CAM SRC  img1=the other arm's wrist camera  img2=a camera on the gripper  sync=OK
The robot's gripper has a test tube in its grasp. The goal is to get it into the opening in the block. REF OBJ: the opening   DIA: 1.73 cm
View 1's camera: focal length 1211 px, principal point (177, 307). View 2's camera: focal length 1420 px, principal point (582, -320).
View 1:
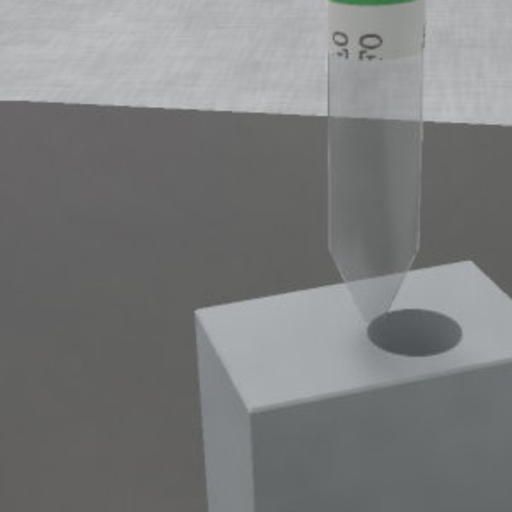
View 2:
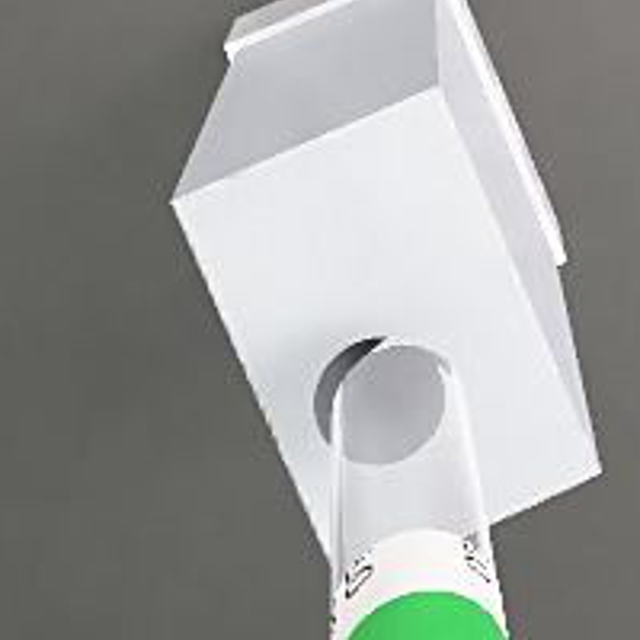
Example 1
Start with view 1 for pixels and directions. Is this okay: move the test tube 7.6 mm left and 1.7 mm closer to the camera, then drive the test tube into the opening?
Not yet. That move goes the wrong way. Tilt the test tube's back end 4° closer to the camera, pivoting on its leading end. Shift the test tube 7.6 mm right and 1.7 mm closer to the camera. Then guide it straight in.

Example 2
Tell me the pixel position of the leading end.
(372, 318)

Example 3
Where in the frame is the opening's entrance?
(414, 331)

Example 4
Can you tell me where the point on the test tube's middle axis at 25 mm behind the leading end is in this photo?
(374, 191)

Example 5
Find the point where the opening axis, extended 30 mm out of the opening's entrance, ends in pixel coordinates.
(419, 181)

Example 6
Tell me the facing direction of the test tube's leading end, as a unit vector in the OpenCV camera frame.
[0.06, 0.90, 0.43]

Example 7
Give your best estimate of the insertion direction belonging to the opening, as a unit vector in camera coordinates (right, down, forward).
[0.07, 0.87, 0.48]

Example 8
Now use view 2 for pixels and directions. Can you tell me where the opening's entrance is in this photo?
(379, 401)

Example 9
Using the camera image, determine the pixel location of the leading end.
(393, 351)

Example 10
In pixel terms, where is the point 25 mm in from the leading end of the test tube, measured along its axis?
(403, 460)

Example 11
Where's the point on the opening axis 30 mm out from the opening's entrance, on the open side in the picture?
(372, 546)

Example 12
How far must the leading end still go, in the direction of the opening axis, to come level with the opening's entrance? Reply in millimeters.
1.7 mm

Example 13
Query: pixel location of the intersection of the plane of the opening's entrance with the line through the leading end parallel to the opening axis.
(394, 344)

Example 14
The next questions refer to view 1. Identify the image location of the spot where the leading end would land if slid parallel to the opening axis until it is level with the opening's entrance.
(372, 326)

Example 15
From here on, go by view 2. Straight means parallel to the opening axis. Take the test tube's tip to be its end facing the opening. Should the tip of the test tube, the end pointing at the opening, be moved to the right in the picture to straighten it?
Yes

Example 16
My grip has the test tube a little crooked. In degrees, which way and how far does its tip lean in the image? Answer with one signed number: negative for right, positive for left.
4°

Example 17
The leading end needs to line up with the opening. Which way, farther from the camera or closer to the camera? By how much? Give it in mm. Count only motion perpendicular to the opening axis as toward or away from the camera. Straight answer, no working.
7.6 mm farther

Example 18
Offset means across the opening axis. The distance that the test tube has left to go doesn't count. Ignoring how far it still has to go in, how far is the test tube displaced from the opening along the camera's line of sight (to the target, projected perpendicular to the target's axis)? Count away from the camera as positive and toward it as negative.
-7.6 mm
